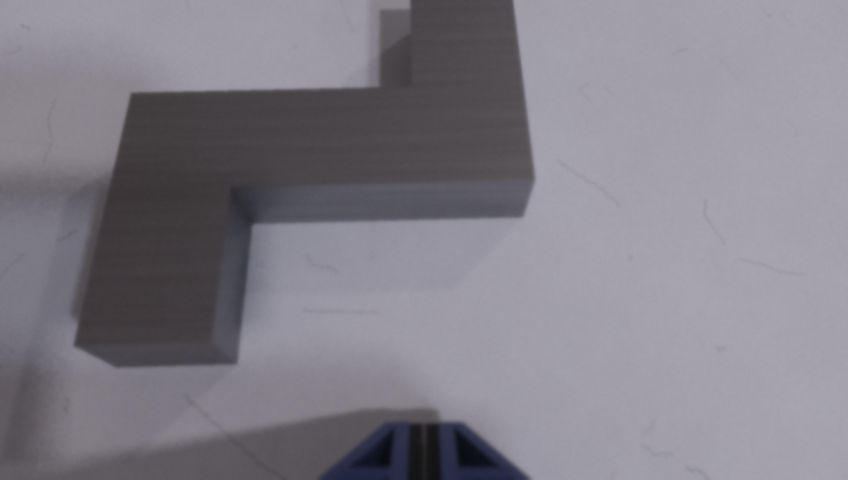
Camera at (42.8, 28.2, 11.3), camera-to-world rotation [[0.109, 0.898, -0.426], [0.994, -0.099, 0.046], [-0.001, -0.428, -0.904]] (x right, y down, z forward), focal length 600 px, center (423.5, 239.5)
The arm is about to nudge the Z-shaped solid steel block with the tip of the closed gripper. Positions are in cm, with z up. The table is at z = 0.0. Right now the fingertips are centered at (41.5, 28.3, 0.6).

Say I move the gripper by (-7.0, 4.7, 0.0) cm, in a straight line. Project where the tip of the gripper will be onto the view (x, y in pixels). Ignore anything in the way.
(600, 92)

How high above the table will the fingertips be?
0.6 cm

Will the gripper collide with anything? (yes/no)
yes

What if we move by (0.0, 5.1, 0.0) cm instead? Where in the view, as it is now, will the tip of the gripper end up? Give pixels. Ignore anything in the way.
(715, 407)
